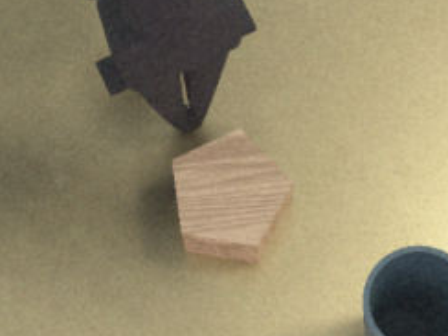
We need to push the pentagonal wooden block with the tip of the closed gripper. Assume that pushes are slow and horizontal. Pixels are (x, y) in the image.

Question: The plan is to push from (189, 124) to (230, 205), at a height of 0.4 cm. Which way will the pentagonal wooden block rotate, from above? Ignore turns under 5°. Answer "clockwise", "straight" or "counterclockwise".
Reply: straight
